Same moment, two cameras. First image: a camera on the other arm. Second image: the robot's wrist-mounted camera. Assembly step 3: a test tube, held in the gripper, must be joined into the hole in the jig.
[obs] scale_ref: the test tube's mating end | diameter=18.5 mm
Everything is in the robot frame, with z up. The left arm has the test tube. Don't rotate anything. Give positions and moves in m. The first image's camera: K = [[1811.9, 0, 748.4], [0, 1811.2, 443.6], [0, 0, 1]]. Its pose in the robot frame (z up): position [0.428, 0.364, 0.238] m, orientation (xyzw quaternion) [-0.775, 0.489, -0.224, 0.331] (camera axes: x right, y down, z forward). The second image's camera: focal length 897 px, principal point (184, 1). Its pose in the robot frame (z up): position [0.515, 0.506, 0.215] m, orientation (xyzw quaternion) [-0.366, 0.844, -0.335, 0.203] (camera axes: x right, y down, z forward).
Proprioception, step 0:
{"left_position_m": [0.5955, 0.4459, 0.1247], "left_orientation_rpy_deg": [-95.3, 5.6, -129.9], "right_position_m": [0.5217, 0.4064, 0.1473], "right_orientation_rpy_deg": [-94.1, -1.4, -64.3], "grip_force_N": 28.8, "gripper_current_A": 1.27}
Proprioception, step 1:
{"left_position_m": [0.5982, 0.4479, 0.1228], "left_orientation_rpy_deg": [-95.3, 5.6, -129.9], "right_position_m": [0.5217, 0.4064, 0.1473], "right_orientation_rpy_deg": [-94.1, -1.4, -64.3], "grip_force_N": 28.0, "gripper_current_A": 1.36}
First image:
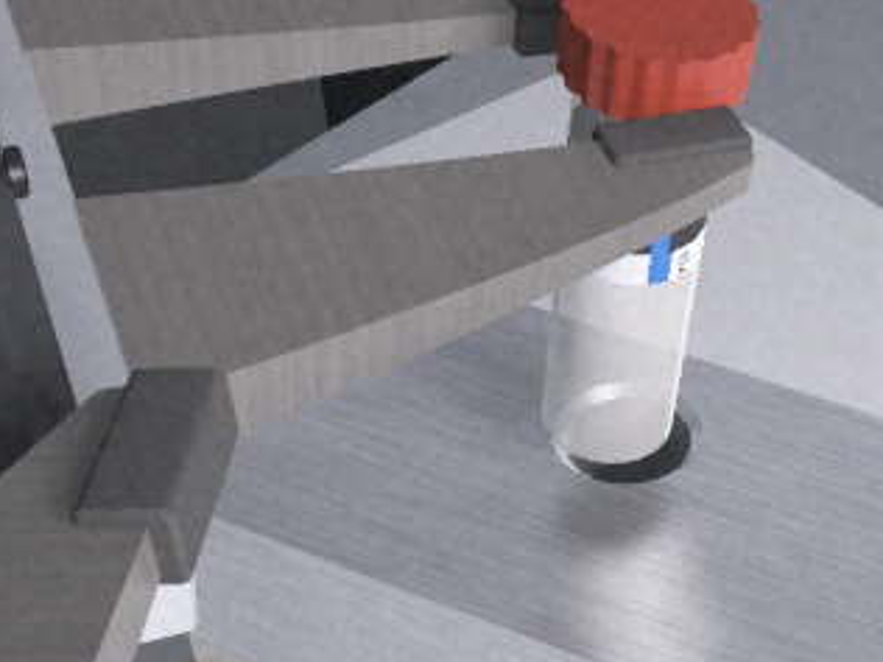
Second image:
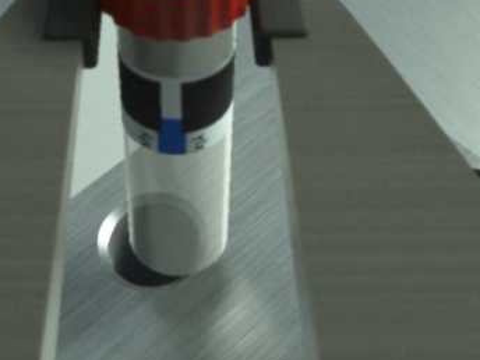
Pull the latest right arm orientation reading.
[-94.1, -1.4, -64.3]
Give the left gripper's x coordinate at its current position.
0.5982
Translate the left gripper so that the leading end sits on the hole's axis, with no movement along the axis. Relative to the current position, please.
[0.0081, 0.0012, 0.0000]
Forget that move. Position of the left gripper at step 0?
[0.5955, 0.4459, 0.1247]
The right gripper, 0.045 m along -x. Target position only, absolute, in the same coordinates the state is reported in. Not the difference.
[0.4767, 0.4064, 0.1473]
